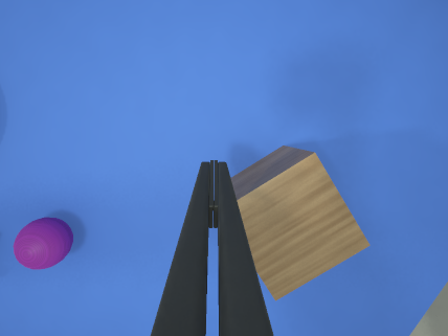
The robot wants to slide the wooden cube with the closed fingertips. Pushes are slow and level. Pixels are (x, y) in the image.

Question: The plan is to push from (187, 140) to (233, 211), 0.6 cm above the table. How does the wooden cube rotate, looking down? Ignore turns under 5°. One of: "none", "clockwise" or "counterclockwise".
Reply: counterclockwise
